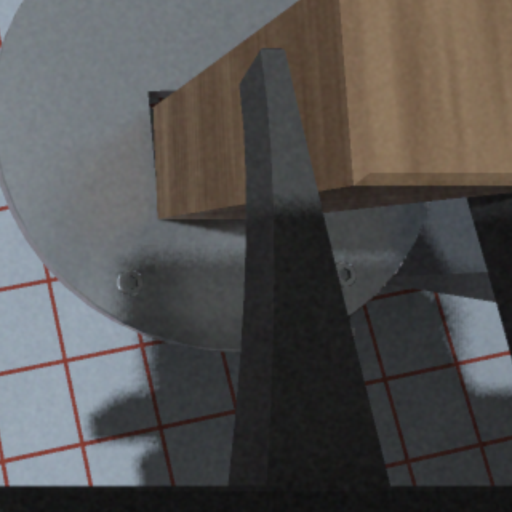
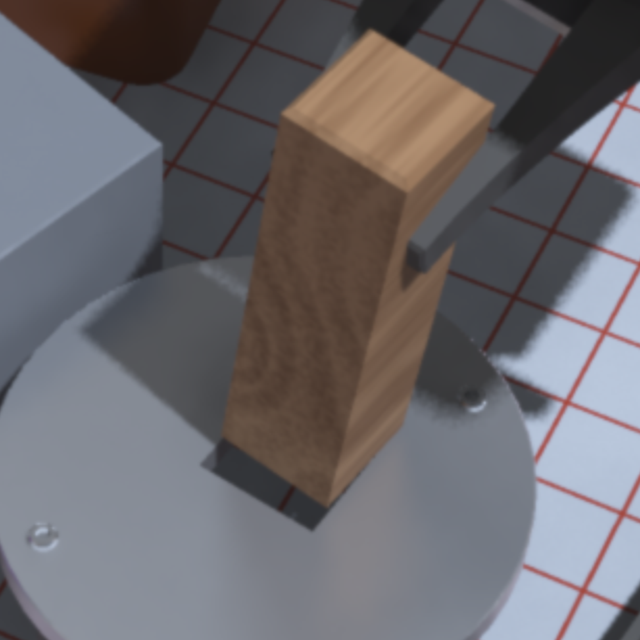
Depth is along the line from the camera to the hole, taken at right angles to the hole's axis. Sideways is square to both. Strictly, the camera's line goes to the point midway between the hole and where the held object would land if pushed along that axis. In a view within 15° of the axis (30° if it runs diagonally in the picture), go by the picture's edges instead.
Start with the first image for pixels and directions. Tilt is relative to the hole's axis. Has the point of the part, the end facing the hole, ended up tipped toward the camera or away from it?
Away from it
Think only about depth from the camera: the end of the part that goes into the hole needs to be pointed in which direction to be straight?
Toward the camera
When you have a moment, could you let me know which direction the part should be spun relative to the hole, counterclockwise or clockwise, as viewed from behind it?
Counterclockwise
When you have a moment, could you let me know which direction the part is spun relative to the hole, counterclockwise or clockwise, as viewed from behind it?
Clockwise
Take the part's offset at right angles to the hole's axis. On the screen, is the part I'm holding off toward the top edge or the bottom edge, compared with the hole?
bottom
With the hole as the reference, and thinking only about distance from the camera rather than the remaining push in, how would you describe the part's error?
Closer to the camera than the target
